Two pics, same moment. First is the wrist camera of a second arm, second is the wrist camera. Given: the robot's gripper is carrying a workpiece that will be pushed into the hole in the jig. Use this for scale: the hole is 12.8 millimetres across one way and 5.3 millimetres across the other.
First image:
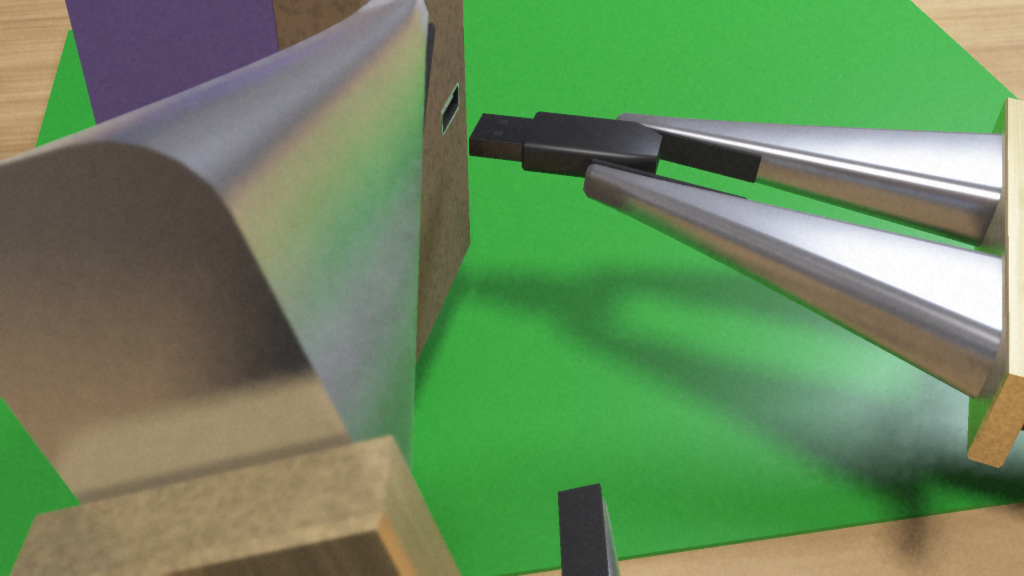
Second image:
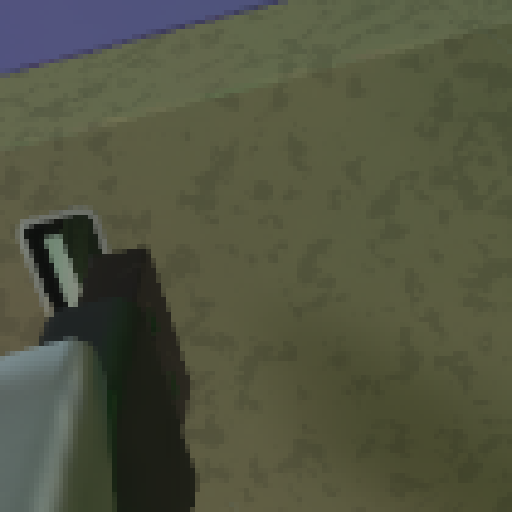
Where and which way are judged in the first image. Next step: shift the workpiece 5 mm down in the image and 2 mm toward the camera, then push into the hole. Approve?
Not yet. That move goes the wrong way. Move the workpiece 5 mm up in the image and 2 mm toward the camera. Then push it straight in.
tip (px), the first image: (475,134)
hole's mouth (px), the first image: (450,108)
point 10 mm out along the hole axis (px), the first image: (495,113)
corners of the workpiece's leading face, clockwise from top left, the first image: (482,112), (482,130), (468,156), (468,137)
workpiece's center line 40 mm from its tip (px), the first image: (658,155)
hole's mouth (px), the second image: (81,293)
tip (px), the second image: (141,321)
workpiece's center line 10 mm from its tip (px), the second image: (125,389)
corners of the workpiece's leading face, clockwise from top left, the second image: (88,256), (148,243), (193,385), (134,397)
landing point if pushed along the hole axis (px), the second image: (149,285)
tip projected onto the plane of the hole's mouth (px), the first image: (450,131)
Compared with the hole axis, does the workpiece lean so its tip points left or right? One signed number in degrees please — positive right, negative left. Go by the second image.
0
